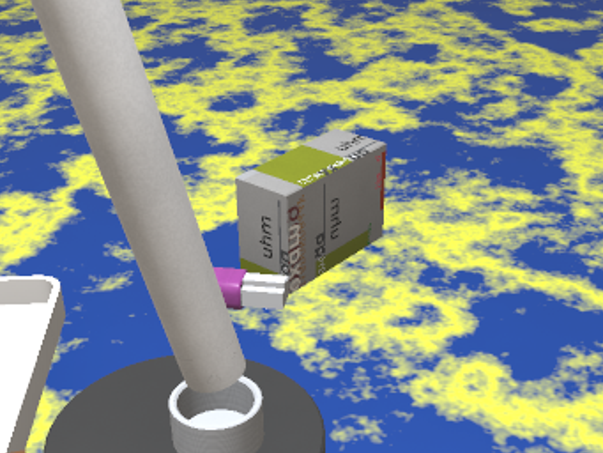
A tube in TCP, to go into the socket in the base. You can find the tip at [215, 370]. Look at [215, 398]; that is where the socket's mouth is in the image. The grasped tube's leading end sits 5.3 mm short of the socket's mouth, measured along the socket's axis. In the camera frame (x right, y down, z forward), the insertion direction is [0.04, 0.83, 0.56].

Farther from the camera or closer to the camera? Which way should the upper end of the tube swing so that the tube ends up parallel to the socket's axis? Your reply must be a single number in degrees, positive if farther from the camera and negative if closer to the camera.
4

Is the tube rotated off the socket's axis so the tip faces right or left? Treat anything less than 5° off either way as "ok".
right

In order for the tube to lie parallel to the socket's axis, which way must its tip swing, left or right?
left

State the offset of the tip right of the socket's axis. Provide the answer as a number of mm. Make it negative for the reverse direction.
0.5

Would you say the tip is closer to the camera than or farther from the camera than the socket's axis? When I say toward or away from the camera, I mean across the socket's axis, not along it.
farther
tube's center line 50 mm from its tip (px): [159, 222]
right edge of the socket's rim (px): [254, 395]
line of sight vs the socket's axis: 52°
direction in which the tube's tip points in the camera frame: [0.24, 0.75, 0.62]
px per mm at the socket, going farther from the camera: 2.2
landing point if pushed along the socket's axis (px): [216, 385]
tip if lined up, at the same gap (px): [214, 383]
